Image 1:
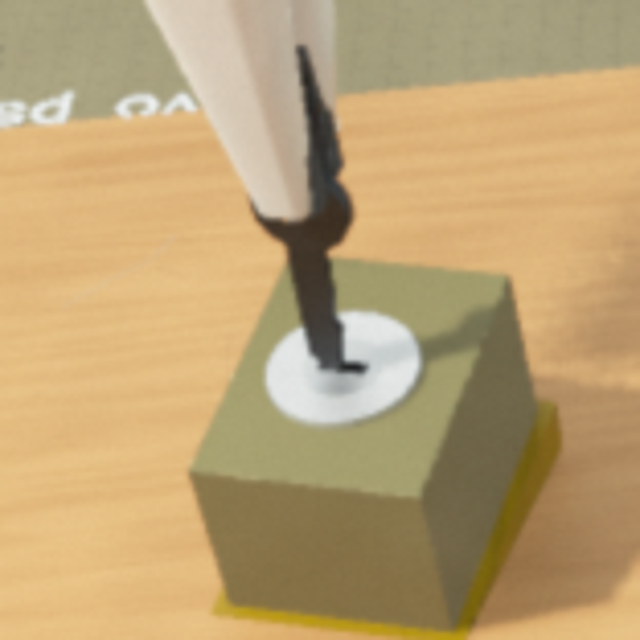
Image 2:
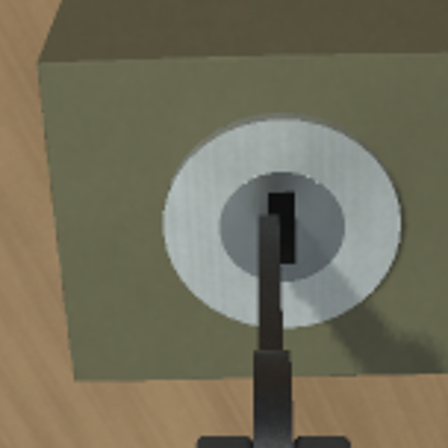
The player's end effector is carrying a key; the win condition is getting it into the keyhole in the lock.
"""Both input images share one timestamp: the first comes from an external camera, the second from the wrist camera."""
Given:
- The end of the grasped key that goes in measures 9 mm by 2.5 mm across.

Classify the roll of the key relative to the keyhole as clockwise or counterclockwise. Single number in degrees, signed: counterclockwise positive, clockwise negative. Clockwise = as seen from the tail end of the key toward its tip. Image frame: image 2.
-2
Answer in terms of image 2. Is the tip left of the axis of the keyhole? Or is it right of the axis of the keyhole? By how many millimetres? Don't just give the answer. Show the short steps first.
Tip at (267, 235), keyhole at (282, 228)
Gap along the axis ≈ 2.3 mm
Pushed straight in, it lands at (267, 226)
Its miss has a component of 14.2 px left
Scale that way ≈ 8.41 px/mm
Offset = 14.2 / 8.41 = 1.7 mm
Final answer: 1.7 mm left
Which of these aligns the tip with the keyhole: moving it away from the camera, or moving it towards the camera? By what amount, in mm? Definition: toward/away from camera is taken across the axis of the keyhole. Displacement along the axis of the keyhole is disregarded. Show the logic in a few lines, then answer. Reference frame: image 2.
Image 2: tip at (267, 235), keyhole at (282, 228)
Image 1: tip at (336, 364), keyhole at (342, 366)
Let g be the gap along the axis, d the offset away from image 2's camera, and s the offset to the right in image 2
s ≈ -1.7 mm
In image 2 it looks 0.8 mm out along the axis: 0.49 g + 0.87 d + 0.01 s = 0.8
In image 1 it looks 0.7 mm out along the axis: 0.72 g - 0.34 d + 0.6 s = 0.7
Solving: g = 2.2 mm, d = -0.3 mm
Final answer: 0.3 mm away
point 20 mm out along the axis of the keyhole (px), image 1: (322, 288)
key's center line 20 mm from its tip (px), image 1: (319, 285)
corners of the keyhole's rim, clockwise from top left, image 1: (320, 357), (370, 363), (365, 375), (315, 370)
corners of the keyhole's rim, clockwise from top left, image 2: (267, 192), (294, 191), (296, 263), (269, 263)
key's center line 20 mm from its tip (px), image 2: (269, 333)
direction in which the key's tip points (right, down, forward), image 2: [-0.03, -0.56, 0.83]
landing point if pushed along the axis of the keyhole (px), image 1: (338, 372)
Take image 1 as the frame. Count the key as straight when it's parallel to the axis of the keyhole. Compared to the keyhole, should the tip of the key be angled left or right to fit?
Right.
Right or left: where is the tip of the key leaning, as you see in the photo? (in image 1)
left
